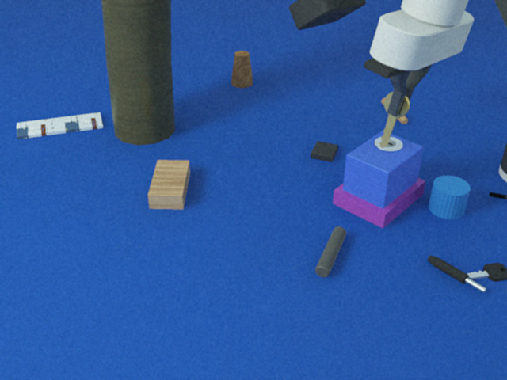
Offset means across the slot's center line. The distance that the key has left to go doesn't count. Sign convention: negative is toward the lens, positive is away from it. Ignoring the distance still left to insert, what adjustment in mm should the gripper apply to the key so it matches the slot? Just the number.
11.0
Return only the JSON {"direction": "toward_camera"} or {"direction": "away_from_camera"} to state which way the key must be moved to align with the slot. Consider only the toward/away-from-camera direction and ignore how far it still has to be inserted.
{"direction": "away_from_camera"}
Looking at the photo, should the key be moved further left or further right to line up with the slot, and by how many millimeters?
Further right, 5.6 mm
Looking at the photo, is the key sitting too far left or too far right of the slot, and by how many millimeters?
Too far left, 5.6 mm
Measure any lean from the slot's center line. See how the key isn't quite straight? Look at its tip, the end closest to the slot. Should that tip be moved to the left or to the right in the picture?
Right
